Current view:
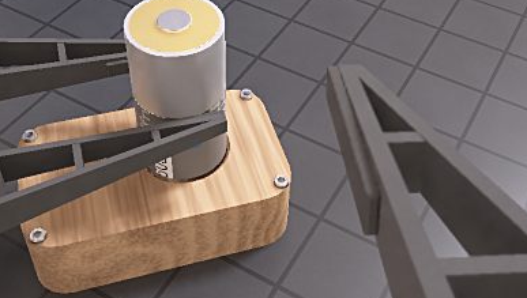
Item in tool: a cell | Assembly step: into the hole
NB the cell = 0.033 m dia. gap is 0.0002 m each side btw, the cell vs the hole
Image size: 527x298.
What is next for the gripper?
It's lined up and straight, so guide it straight in.
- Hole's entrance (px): [183, 146]
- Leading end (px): [183, 145]
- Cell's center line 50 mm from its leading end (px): [176, 47]
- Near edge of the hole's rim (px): [186, 180]
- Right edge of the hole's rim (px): [227, 142]
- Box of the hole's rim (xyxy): [140, 115, 226, 180]
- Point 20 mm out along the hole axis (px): [181, 110]
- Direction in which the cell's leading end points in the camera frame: [-0.03, 0.74, 0.67]
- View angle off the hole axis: 41.5 degrees
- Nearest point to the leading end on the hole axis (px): [183, 146]
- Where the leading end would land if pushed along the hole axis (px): [183, 146]
